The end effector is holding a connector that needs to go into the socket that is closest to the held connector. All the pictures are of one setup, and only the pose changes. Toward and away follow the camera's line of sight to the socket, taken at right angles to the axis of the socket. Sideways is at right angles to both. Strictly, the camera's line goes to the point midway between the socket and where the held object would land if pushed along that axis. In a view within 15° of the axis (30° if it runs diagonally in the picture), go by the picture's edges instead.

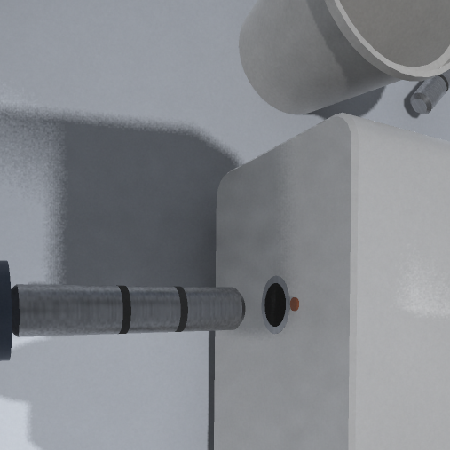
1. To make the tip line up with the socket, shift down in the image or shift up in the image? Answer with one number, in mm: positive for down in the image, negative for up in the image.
-1
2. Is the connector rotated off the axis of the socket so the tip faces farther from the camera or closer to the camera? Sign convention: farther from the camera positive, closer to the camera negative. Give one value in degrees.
0.0

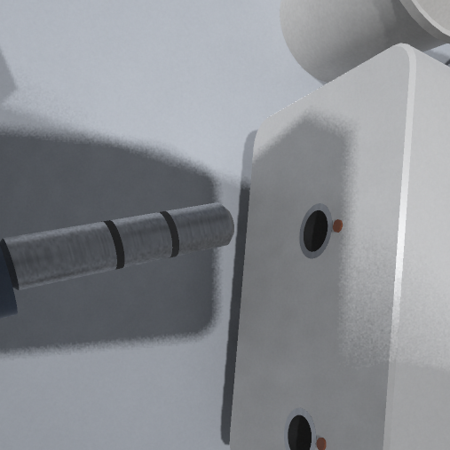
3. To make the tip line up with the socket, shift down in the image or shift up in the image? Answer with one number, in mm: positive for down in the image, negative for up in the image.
-2

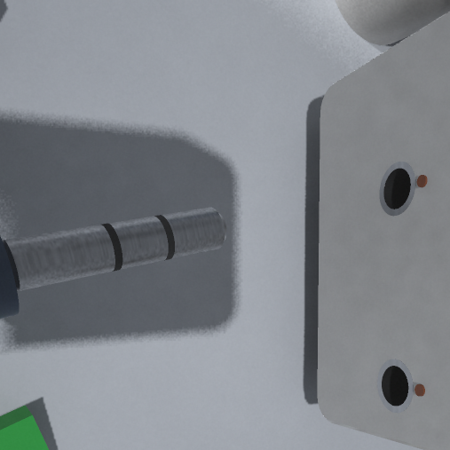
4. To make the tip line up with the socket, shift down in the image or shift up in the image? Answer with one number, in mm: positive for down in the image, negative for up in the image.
-10
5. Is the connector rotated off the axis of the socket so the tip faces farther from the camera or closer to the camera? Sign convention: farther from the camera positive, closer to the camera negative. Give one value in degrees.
8.0

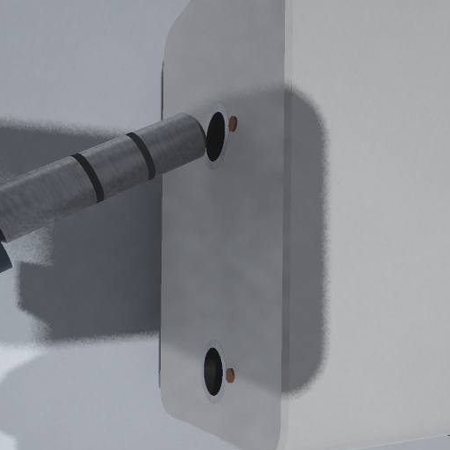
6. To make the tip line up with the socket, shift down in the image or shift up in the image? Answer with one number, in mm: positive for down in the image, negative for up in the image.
0

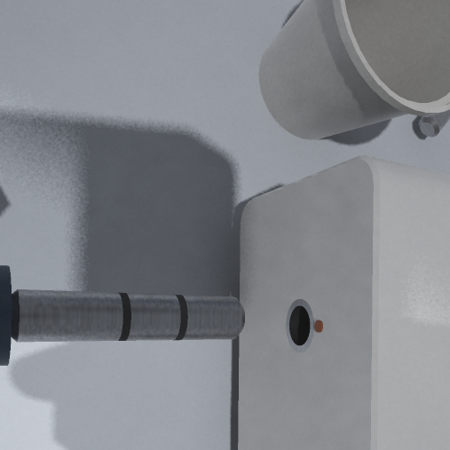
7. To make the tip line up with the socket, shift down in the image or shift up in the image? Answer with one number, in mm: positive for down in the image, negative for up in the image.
1
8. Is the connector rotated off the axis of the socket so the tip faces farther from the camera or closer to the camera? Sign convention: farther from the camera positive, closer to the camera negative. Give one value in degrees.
0.0
